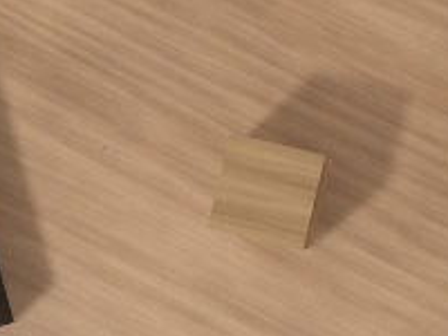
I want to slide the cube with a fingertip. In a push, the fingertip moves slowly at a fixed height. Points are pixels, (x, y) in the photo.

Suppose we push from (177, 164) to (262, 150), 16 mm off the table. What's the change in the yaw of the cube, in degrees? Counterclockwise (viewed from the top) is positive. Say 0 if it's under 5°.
-39
